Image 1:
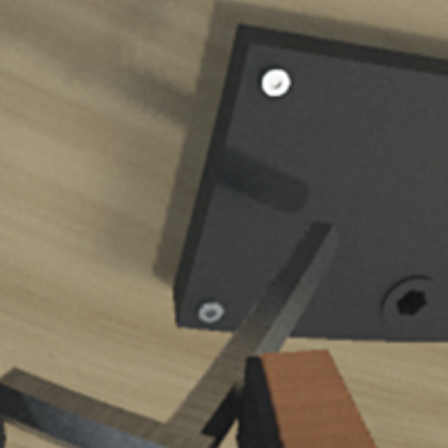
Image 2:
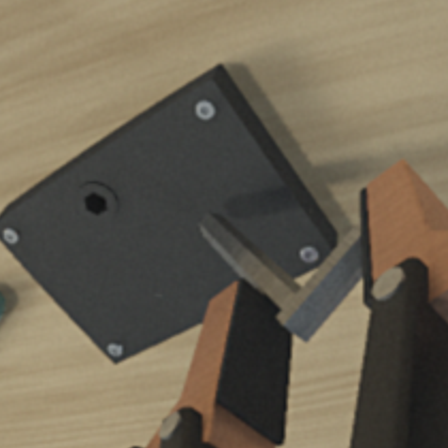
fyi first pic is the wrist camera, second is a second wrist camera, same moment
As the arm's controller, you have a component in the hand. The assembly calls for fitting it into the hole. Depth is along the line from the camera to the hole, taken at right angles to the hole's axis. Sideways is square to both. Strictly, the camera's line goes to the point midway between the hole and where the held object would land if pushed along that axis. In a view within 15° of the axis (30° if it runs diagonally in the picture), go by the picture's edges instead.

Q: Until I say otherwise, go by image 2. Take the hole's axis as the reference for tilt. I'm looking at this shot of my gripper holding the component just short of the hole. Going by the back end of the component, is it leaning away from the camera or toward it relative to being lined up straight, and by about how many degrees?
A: Toward the camera, 26°
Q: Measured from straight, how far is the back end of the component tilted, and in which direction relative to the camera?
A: 26°, toward the camera
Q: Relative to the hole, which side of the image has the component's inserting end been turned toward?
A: Left
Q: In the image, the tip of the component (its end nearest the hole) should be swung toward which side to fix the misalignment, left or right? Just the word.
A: right
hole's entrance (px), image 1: (411, 303)
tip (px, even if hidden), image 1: (322, 237)
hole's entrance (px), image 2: (95, 204)
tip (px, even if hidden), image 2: (211, 224)
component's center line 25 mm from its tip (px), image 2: (241, 254)
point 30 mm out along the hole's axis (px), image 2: (57, 270)
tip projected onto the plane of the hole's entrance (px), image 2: (216, 209)
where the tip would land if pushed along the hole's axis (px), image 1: (312, 215)
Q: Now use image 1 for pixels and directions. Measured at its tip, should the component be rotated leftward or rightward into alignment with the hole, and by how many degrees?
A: Leftward, 21°
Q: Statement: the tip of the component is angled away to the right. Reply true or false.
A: true
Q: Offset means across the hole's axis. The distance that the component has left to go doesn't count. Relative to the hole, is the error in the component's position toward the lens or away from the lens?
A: Toward the lens
